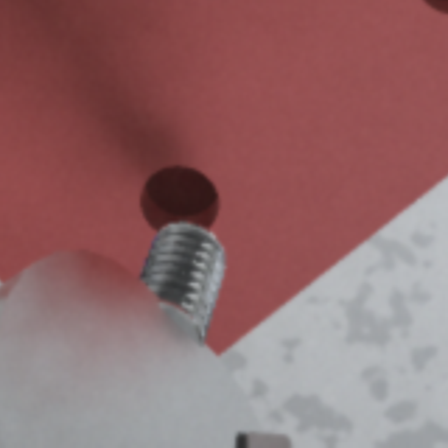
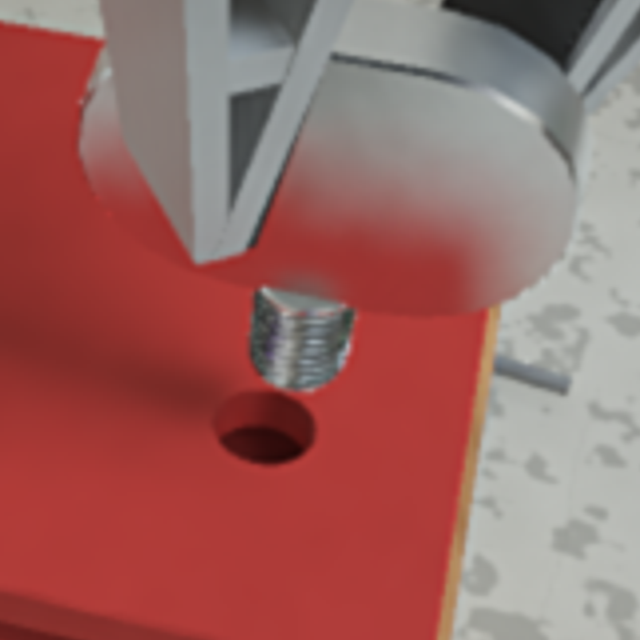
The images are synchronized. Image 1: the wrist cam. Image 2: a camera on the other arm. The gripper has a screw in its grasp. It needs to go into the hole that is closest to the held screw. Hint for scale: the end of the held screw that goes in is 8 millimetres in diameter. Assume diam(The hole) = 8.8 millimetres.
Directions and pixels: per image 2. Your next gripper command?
Swing the screw's back end 14 degrees farther from the camera, pivoting on its leading end. Move the screw 1.6 mm left and 0.8 mm closer to the camera. Then guide it straight in.

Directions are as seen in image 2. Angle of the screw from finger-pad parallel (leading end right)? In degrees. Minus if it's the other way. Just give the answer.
12
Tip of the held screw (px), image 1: (189, 251)
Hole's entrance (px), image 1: (179, 202)
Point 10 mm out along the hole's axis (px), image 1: (171, 258)
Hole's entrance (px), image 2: (264, 426)
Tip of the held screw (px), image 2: (297, 352)
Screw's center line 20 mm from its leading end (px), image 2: (323, 181)
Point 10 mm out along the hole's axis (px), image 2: (279, 337)
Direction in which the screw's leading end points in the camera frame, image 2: [0.04, 0.39, 0.92]
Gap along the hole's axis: 8.0 mm
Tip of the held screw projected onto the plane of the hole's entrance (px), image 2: (284, 422)
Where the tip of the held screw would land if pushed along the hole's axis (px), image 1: (195, 207)

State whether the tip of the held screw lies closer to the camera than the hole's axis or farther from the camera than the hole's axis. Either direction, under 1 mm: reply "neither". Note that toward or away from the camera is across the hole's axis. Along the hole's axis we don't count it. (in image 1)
neither
